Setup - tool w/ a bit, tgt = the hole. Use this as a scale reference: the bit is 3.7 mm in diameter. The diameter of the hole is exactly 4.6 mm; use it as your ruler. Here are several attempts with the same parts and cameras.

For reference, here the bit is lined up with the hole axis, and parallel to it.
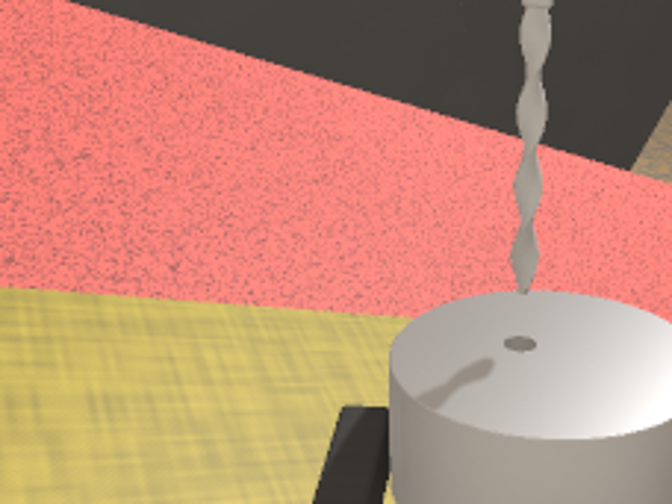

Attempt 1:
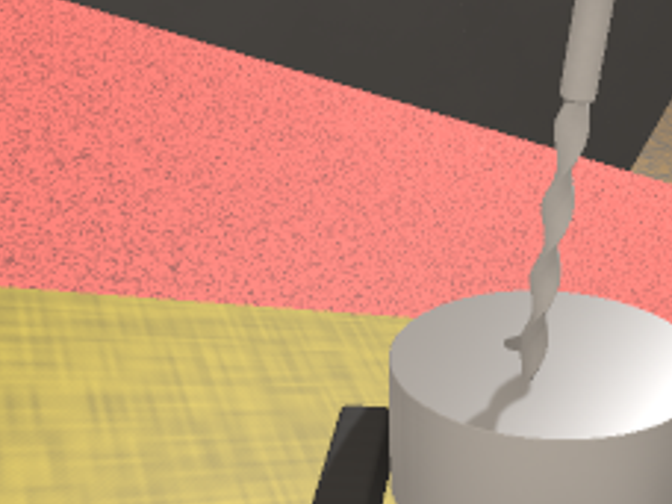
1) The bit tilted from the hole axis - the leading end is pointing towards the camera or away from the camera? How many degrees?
Away, 9°

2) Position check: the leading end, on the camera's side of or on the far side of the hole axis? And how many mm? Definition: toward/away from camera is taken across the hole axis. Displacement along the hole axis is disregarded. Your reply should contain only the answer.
Camera's side, 9.0 mm

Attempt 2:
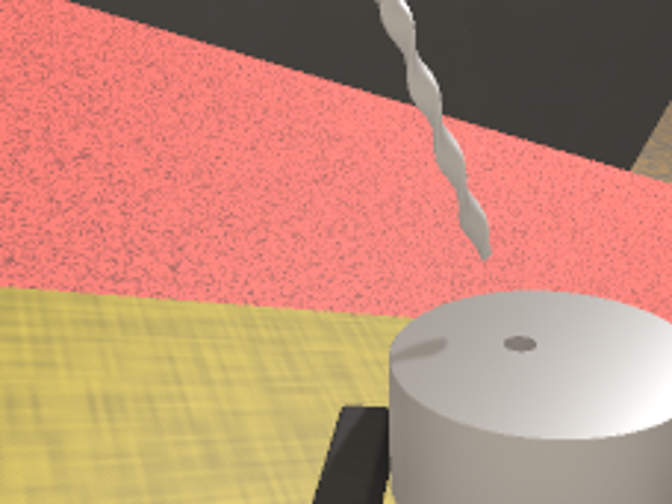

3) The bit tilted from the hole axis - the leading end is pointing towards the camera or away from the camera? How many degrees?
Away, 1°

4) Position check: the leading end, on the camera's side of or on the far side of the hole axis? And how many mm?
Far side, 6.8 mm

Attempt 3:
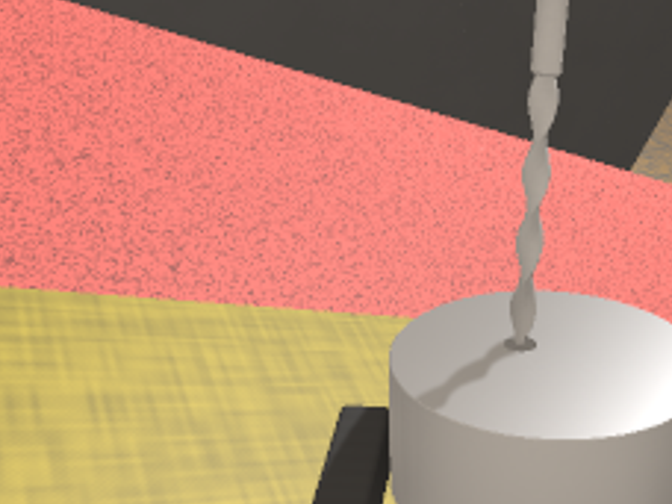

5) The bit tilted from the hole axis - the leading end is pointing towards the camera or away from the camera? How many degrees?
0°

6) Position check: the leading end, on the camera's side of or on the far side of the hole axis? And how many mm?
Far side, 1.1 mm

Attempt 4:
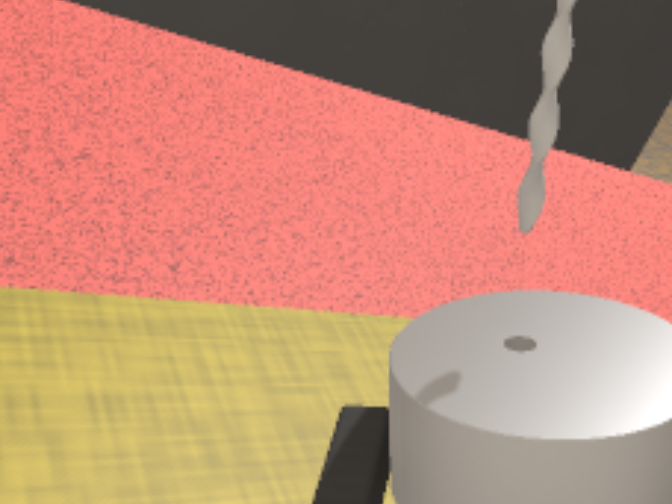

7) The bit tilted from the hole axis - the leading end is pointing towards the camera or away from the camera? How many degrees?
Towards, 1°

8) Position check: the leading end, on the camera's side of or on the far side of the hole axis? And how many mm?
Far side, 2.1 mm

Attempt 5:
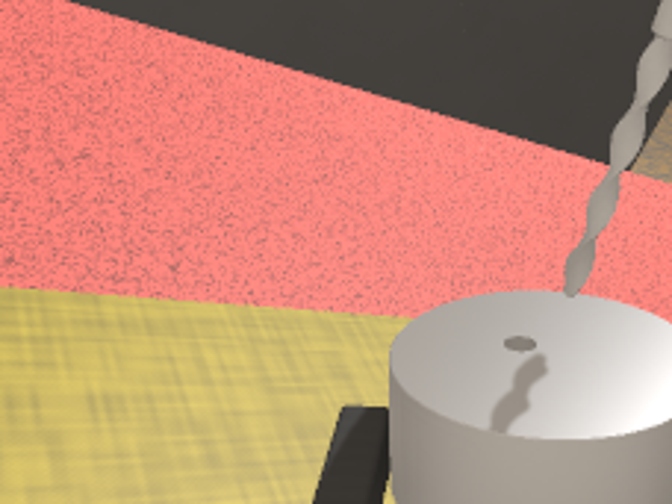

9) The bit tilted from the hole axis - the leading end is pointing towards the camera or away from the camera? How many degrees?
Away, 9°

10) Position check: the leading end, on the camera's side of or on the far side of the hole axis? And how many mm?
Far side, 1.8 mm
